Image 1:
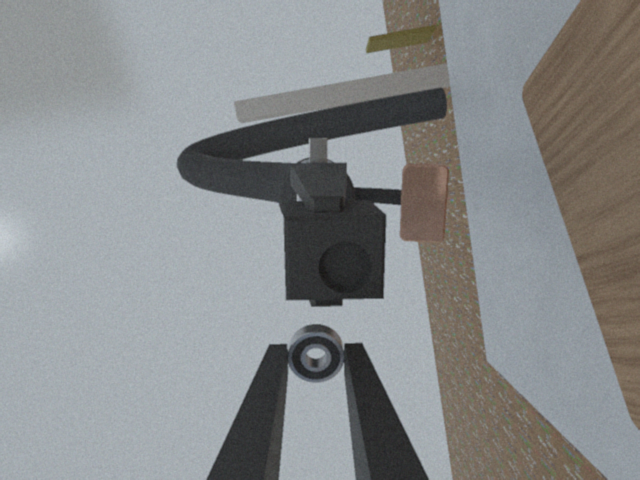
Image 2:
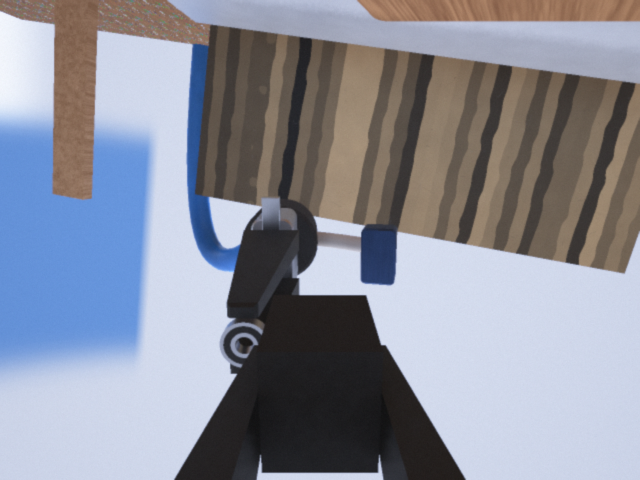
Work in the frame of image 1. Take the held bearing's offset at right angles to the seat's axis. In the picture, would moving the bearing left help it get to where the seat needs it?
No
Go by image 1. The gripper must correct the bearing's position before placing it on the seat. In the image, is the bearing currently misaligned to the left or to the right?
To the left
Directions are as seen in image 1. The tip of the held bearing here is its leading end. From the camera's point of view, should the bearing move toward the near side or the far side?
Toward the near side.
